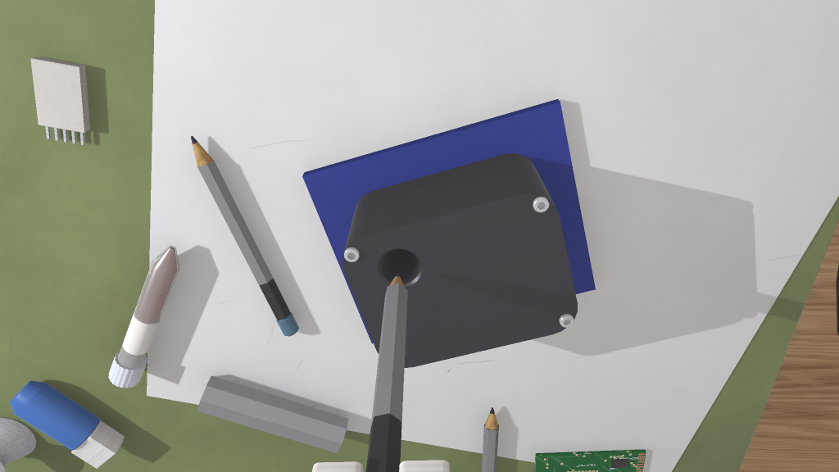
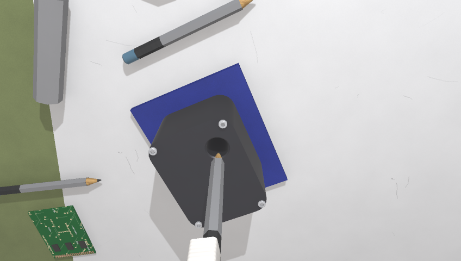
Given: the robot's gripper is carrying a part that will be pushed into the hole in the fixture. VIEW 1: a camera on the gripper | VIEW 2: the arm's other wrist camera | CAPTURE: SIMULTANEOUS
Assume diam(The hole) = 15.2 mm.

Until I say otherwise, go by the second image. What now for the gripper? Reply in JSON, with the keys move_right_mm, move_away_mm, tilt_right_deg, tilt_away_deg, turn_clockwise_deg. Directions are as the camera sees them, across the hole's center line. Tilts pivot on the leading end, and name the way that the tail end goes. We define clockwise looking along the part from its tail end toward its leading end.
{"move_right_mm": -1.0, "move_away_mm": 0.7, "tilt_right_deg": 0, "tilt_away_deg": 0, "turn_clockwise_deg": 0}
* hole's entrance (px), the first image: (399, 268)
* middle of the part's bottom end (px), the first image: (397, 274)
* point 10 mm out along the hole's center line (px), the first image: (398, 282)
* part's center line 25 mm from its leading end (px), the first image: (394, 314)
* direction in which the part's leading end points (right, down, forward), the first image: [0.01, -0.45, 0.89]
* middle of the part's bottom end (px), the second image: (218, 152)
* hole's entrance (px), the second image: (217, 148)
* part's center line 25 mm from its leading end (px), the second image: (216, 174)
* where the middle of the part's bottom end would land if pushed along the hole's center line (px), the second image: (218, 147)
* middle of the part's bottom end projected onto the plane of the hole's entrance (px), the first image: (398, 265)

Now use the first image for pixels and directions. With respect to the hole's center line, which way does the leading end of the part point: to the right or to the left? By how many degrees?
0°

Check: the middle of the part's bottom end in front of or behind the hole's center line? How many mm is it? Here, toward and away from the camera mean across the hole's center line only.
in front, 1 mm
